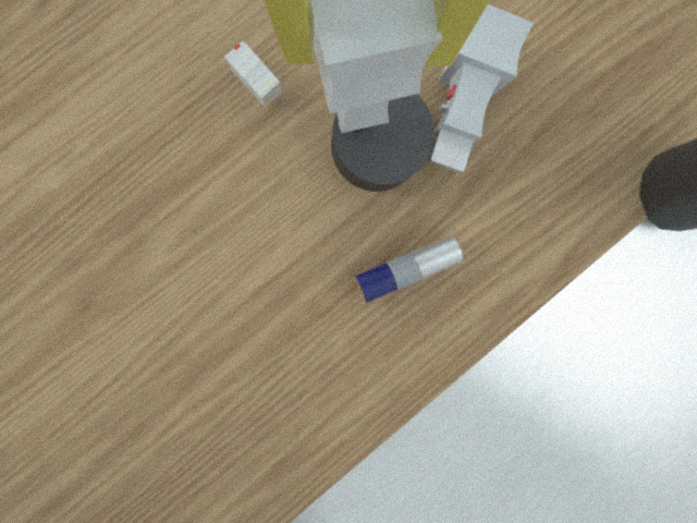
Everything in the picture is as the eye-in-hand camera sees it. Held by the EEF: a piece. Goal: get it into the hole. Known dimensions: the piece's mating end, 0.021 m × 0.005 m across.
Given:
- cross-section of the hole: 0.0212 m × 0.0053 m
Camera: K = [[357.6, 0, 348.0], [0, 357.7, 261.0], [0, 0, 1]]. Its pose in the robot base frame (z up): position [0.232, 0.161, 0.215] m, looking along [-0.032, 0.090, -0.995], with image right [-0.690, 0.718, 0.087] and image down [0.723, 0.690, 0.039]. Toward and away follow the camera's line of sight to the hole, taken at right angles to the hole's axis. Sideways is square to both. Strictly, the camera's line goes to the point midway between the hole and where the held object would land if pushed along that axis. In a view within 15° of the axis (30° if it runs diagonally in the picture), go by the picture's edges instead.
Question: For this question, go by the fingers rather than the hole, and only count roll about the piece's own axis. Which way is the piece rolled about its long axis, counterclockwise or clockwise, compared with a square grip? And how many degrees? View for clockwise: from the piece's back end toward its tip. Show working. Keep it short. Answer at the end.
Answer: Across its tip, its midline runs from [340, 128] to [376, 120]
Square in the fingers, that would run from [340, 124] to [377, 124]
So it's rolled about 14° counterclockwise
Answer: counterclockwise, 14 deg

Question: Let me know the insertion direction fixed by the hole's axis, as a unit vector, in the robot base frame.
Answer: [0.00, 0.00, -1.00]

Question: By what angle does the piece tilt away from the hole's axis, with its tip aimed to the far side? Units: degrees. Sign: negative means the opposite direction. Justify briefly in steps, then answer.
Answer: Tip at [358, 124]
50 mm back along its center line: [364, 70]
If it were straight, that would be at [373, 81]
The difference has a component of 6.7 px to the far side
At about 2.52 px/mm, that's 6.7 / 2.52 = 2.7 mm
Its back end leans asin(2.7 / 50) = 3° that way, so its tip points to the near side
Answer: -3

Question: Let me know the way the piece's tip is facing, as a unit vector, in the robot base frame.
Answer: [0.01, 0.11, -0.99]

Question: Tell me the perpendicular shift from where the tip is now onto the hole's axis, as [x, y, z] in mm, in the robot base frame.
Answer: [-7.2, 2.9, 0.0]

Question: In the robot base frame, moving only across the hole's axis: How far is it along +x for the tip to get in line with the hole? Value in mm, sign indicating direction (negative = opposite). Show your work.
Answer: Move right ≈ 5.5 mm, along [-0.39, 0.92, 0.00]
Move to the far side ≈ 5.5 mm, along [-0.92, -0.39, 0.00]
x: 5.5 × -0.39 + 5.5 × -0.92 = -7.2 mm
Answer: -7.2

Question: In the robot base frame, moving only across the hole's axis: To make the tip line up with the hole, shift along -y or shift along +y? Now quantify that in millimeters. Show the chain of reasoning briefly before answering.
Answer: Move right ≈ 5.5 mm, along [-0.39, 0.92, 0.00]
Move to the far side ≈ 5.5 mm, along [-0.92, -0.39, 0.00]
y: 5.5 × 0.92 + 5.5 × -0.39 = 2.9 mm
Answer: +y, 2.9 mm

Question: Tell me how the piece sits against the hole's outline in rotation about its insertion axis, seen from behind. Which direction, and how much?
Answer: Clockwise, 6 degrees

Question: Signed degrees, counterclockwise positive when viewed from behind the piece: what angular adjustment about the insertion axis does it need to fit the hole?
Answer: +6

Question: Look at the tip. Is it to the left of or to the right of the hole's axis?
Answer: left

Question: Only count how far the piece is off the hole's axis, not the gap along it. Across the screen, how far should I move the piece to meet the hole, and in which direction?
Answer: 5.5 mm to the right

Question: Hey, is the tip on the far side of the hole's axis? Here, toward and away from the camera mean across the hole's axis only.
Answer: no
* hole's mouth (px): [370, 122]
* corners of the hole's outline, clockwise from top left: [350, 123], [386, 112], [389, 121], [353, 132]
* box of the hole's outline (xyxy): [350, 112, 389, 132]
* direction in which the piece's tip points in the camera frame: [-0.02, 0.04, 1.00]
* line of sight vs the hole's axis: 21 deg
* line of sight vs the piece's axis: 24 deg
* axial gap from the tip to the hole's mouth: 5.4 mm
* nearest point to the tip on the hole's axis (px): [371, 118]
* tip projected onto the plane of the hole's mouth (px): [357, 127]
